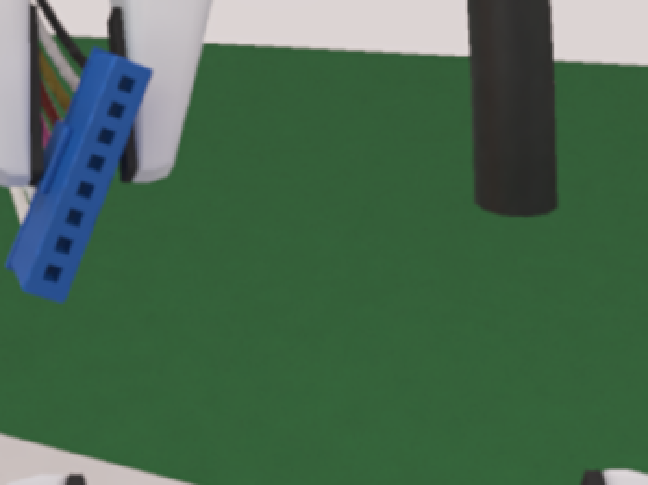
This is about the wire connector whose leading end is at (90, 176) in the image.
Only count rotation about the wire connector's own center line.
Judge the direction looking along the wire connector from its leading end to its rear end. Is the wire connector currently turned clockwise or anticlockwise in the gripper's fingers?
clockwise
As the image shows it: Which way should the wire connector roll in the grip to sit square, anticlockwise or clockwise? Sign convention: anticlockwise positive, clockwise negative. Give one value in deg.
20
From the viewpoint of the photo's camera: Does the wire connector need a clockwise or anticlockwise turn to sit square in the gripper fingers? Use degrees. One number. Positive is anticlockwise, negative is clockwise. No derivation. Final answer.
20
